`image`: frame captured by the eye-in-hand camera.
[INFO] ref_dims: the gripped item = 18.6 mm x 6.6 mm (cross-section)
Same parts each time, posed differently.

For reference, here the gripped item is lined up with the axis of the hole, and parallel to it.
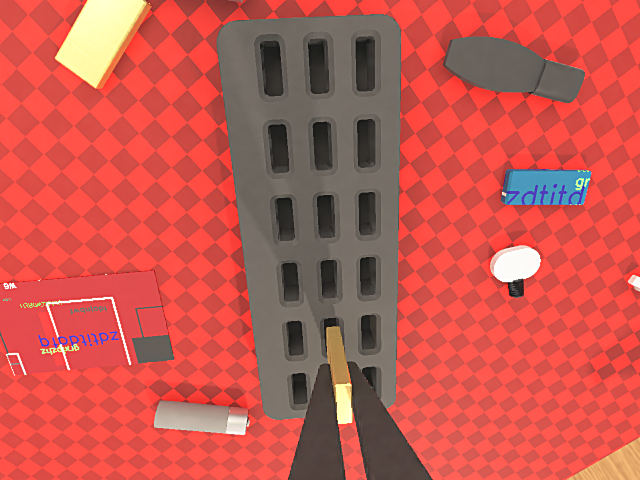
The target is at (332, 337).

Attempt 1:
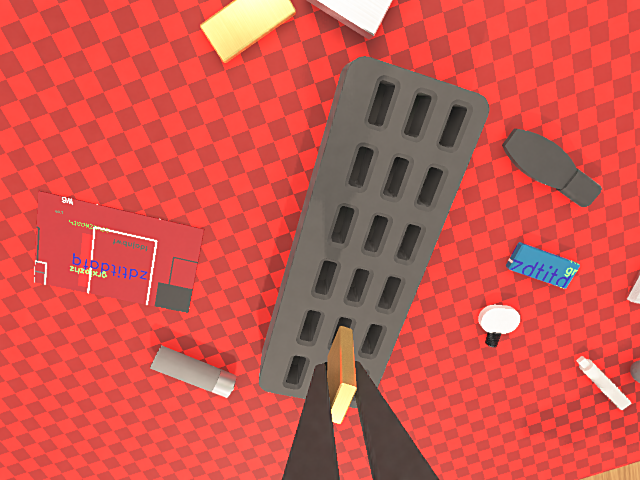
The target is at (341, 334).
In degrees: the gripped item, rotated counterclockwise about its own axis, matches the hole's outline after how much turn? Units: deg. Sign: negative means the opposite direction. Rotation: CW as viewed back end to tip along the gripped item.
+2.3

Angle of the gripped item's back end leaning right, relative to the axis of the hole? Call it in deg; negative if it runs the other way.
-5.6

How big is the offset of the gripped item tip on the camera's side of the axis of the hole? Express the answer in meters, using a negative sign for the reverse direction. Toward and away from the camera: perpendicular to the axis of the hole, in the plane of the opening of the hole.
+0.015

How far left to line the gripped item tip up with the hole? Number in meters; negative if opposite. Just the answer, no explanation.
-0.002

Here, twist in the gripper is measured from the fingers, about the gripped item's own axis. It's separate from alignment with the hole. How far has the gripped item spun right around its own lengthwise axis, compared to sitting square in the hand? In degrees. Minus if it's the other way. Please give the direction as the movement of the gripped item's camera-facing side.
+21.5
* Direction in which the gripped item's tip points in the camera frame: [0.03, -0.34, 0.94]

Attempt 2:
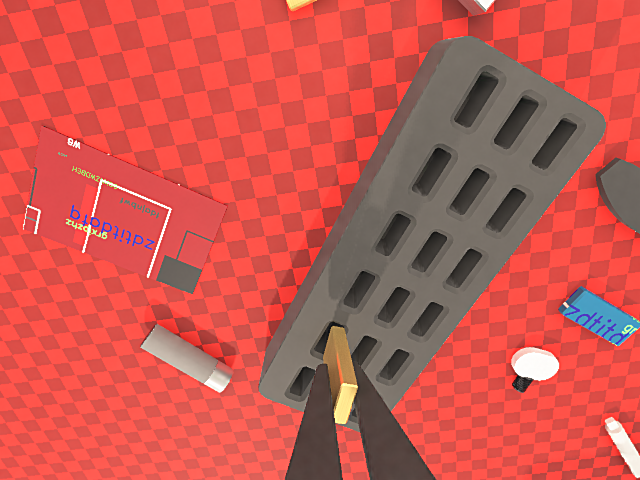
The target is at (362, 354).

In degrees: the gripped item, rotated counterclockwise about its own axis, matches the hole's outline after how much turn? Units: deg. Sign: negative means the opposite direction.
-12.8

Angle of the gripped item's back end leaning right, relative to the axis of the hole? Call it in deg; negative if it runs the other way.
+4.7

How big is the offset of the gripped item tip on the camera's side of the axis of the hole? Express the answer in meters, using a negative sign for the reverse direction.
+0.009

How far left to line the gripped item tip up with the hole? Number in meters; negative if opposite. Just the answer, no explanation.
-0.013

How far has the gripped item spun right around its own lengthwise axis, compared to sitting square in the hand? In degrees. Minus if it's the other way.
+16.2
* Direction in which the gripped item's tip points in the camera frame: [-0.07, -0.34, 0.94]

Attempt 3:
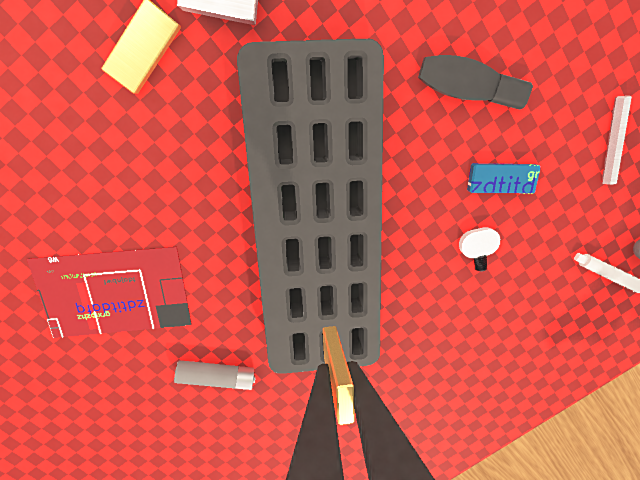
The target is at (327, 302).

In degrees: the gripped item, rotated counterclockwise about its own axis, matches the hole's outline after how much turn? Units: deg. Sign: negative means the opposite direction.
-0.6

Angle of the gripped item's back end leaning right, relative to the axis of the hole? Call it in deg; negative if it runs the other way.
+1.8

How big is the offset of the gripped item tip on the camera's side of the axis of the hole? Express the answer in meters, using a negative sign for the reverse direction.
+0.004

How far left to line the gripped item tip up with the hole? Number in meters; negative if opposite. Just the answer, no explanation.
-0.003

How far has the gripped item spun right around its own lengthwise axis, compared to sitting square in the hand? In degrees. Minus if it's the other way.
0.0
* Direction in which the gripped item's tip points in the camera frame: [-0.13, -0.35, 0.93]

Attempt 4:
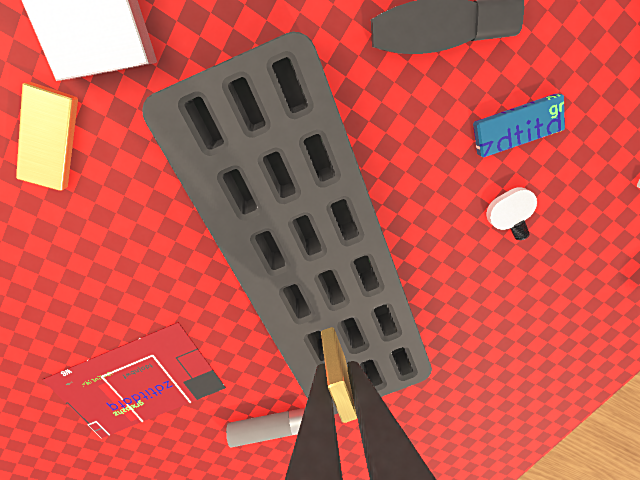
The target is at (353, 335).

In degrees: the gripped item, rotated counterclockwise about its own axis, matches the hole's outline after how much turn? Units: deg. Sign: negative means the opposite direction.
+3.6

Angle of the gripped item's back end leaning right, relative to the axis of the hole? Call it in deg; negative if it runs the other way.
-0.5

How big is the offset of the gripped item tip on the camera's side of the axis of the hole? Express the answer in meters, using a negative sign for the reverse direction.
+0.008

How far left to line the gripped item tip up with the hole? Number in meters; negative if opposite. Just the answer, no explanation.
-0.011

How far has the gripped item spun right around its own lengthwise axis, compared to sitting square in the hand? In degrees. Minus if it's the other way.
-15.8
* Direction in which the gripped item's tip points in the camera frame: [-0.07, -0.30, 0.95]
